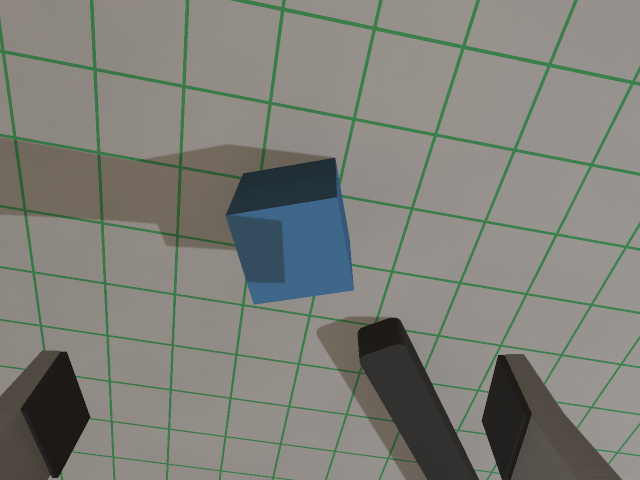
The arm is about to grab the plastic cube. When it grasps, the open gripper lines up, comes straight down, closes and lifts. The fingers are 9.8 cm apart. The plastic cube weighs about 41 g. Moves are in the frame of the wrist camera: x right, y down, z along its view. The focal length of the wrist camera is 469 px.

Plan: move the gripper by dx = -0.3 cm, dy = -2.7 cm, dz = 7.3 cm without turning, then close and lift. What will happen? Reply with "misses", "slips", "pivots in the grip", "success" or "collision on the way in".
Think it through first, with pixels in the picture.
Open fingertips: (167, 259) and (415, 260)
Their height above the table: 1.1 cm
Way in: clear.
The fingers overlap it by 2.5 cm from their tips.
Width at the pads: 3.6 cm
Once gripped, the pads press on it head-on.
Weight: about 41 g
Center of mass: (295, 228), 1.5 cm horizontally from the middle of where it's gripped
The pads can hold that.
Answer: success
